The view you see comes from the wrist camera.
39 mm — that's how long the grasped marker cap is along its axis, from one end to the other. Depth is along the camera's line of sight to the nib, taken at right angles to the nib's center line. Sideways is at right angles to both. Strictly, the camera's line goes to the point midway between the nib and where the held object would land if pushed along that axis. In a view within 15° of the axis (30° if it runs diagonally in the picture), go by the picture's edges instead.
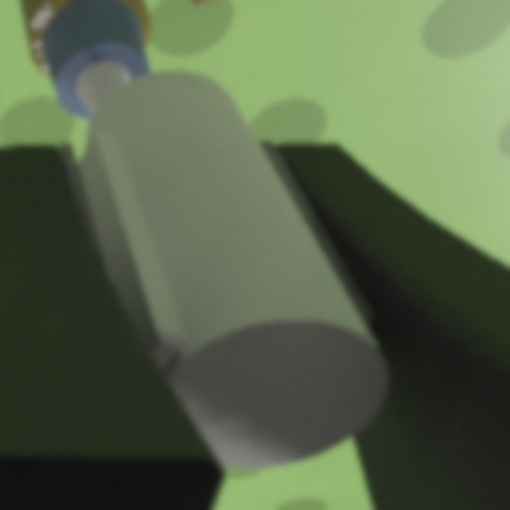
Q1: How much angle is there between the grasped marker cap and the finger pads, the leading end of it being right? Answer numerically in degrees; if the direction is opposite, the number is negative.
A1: 1
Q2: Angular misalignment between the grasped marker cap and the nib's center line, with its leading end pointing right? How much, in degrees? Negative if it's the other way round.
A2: -2
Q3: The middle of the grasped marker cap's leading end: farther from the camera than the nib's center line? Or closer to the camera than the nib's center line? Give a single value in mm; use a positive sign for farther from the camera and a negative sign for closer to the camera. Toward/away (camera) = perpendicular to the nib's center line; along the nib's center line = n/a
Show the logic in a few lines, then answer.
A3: Leading end at [160, 135], nib at [112, 115]
Gap along the axis ≈ 8.7 mm
Pushed straight on, it lands at [144, 89]
Its miss has a component of 14.6 px closer to the camera
Scale that way ≈ 6.37 px/mm
Offset = 14.6 / 6.37 = 2.3 mm
Final answer: -2.3
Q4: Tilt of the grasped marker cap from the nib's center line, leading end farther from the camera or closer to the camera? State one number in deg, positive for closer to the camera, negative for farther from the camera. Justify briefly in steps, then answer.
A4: If it were straight, the grasped marker cap would be seen about 42° from end-on
It's seen about 35° from end-on
Its rear end leans 42 - 35 = 7° closer to the camera, so its leading end points farther from the camera
Final answer: -7
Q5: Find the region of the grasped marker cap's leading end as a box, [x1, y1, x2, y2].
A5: [84, 68, 238, 196]
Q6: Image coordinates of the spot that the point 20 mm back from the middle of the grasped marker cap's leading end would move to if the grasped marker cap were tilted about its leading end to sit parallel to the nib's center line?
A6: [205, 265]
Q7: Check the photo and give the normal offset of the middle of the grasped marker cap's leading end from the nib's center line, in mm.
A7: 5.1
